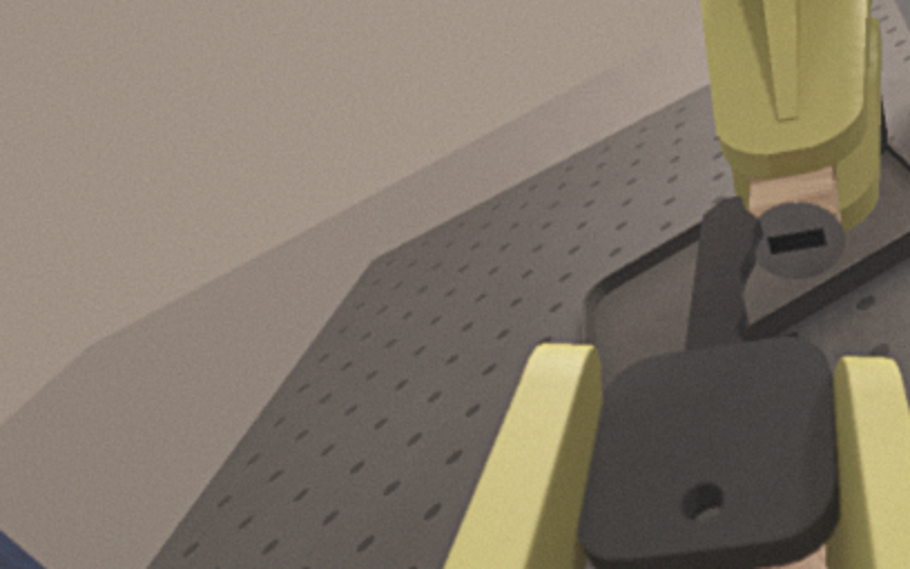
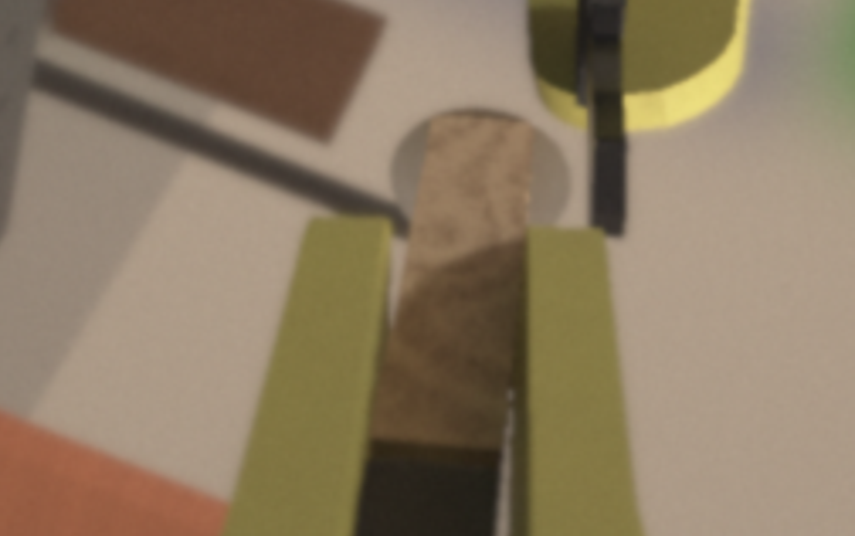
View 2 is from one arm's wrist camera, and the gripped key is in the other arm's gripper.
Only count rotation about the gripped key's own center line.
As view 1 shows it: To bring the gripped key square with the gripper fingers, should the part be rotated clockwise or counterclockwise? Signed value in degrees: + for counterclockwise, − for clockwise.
-15.9
